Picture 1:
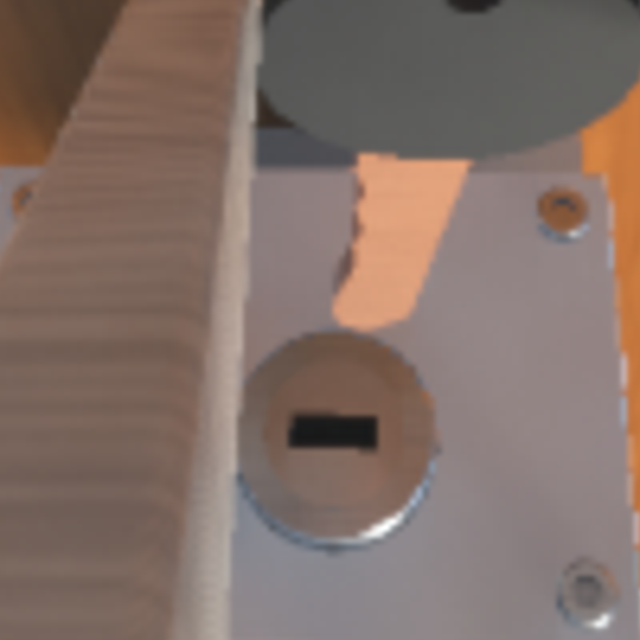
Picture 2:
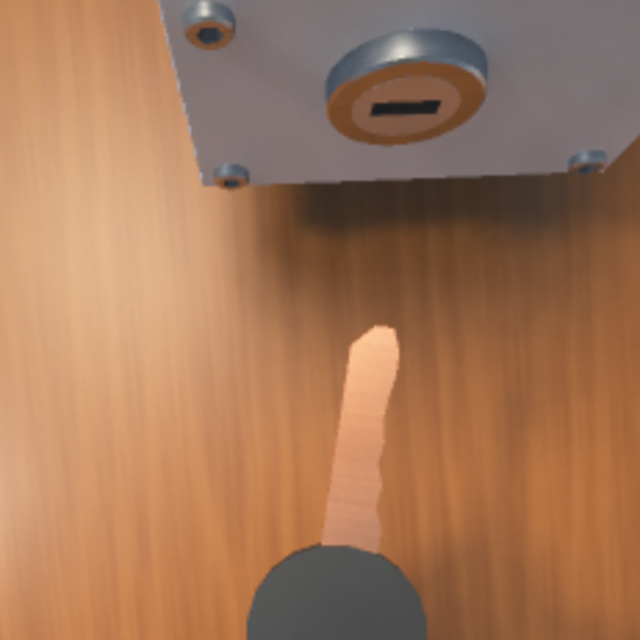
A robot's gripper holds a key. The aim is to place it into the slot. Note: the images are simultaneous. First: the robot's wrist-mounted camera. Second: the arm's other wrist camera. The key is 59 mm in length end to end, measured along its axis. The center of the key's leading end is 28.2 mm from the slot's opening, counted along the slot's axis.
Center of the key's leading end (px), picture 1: (356, 313)
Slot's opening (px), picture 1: (333, 431)
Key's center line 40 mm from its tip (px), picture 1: (436, 76)
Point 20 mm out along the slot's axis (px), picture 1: (325, 367)
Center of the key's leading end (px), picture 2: (383, 328)
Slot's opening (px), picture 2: (405, 108)
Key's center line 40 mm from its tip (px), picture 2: (340, 601)
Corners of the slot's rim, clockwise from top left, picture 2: (372, 102), (442, 99), (436, 113), (369, 116)
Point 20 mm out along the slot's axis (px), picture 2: (407, 262)
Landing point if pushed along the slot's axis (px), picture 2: (379, 117)
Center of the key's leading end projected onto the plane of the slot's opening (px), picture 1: (364, 409)

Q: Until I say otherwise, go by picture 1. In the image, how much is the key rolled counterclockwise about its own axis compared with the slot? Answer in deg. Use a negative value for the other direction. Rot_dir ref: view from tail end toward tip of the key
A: 2

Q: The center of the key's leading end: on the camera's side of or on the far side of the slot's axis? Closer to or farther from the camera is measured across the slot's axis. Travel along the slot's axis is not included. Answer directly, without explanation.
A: Far side

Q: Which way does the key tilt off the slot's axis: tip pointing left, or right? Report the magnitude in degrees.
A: Left, 10 degrees

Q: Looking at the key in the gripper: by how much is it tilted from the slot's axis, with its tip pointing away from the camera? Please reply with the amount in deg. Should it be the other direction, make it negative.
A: -3

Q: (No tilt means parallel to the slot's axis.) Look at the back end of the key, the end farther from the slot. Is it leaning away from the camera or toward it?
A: Away
